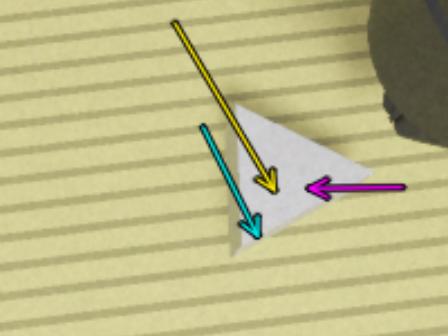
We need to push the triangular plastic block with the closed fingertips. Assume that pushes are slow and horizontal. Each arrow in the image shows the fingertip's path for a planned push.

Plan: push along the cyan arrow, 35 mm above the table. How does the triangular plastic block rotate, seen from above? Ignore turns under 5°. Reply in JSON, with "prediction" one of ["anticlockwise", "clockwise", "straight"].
{"prediction": "anticlockwise"}
